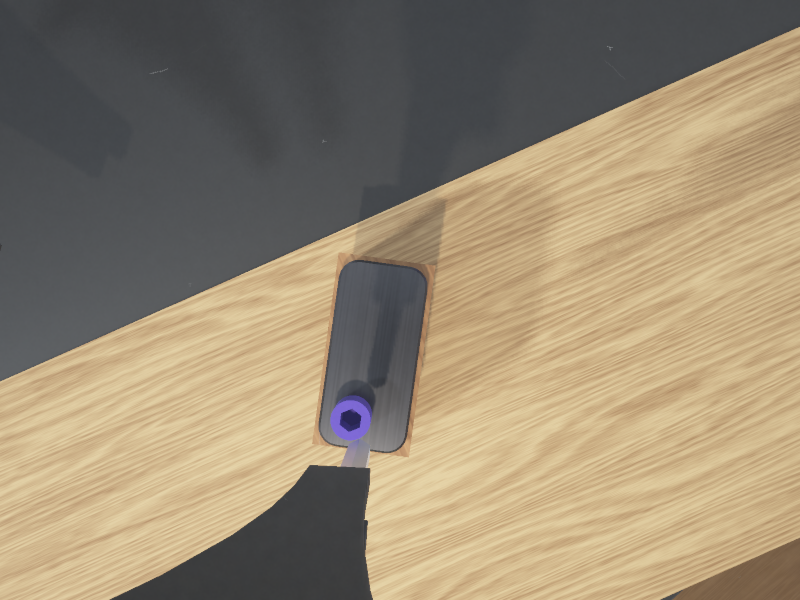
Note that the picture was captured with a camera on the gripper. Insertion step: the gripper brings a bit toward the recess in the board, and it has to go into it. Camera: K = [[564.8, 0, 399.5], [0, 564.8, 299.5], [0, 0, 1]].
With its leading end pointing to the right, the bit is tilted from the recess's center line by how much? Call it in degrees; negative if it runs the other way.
0
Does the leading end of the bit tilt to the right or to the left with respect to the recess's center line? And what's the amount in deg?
0°
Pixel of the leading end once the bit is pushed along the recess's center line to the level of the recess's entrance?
(363, 434)
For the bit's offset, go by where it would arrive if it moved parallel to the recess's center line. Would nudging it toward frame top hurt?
No
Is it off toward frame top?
No
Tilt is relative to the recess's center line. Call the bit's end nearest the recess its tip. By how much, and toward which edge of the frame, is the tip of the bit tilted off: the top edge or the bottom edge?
2° toward the bottom edge
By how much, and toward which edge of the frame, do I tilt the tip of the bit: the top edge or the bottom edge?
2° toward the top edge
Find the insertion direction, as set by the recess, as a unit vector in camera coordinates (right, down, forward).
[0.00, 0.00, 1.00]
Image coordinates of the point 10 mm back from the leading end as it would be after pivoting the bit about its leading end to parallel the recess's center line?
(356, 459)
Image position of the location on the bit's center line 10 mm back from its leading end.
(357, 458)
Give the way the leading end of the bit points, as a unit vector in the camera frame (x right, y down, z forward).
[-0.01, 0.04, 1.00]
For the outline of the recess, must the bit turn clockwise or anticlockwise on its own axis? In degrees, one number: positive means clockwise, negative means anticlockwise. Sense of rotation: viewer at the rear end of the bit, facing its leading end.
5
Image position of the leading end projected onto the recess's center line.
(344, 435)
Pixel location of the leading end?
(359, 450)
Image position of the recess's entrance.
(350, 420)
